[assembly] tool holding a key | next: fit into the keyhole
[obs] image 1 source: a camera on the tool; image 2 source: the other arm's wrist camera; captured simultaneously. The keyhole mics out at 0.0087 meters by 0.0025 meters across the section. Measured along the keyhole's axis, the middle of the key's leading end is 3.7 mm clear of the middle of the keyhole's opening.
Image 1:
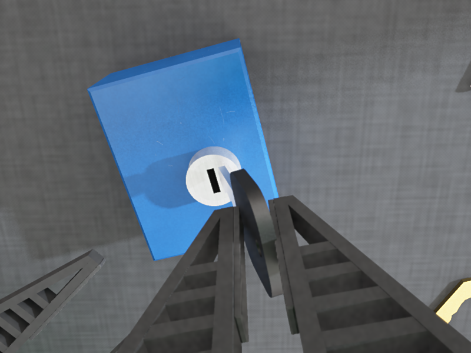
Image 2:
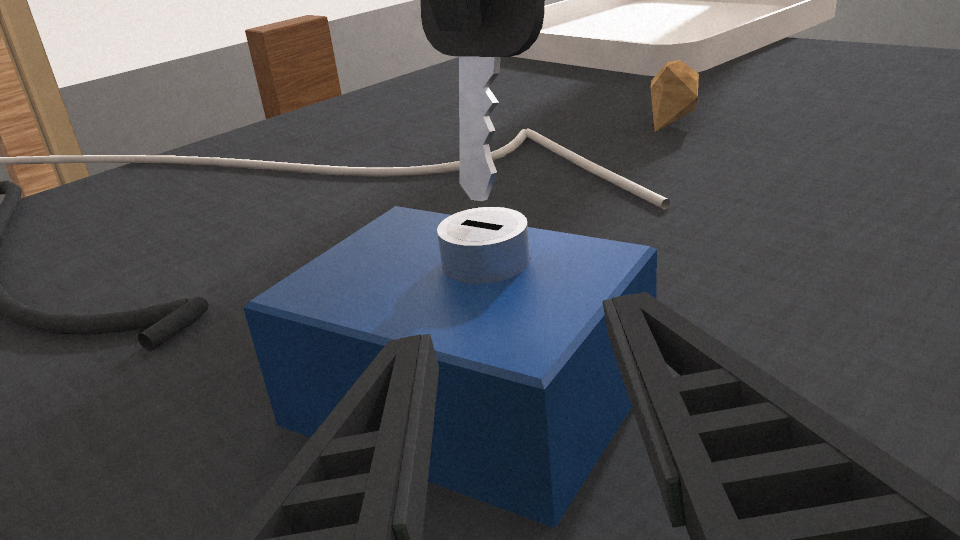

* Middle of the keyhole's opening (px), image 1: (213, 180)
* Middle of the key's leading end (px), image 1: (222, 175)
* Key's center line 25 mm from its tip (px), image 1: (240, 205)
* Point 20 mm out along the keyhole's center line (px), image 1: (210, 208)
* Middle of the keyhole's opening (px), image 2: (482, 225)
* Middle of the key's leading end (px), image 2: (479, 199)
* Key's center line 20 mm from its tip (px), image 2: (479, 97)
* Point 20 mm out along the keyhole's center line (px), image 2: (471, 127)
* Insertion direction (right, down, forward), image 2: [0.10, 0.88, 0.47]
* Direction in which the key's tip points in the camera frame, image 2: [-0.01, 0.96, 0.29]
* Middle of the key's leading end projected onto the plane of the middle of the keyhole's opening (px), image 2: (481, 216)
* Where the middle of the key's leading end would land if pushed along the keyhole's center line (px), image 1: (222, 171)

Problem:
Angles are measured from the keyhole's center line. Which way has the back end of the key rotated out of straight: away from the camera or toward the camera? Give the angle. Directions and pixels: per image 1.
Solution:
Toward the camera, 5°

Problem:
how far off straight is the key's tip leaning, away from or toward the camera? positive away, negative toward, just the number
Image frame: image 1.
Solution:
+5°

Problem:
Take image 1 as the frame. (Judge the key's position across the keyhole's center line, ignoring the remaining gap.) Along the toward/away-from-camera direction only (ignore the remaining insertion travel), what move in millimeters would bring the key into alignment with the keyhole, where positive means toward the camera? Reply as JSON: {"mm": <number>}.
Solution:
{"mm": -4}

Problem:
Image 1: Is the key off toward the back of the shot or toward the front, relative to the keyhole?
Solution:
Toward the front
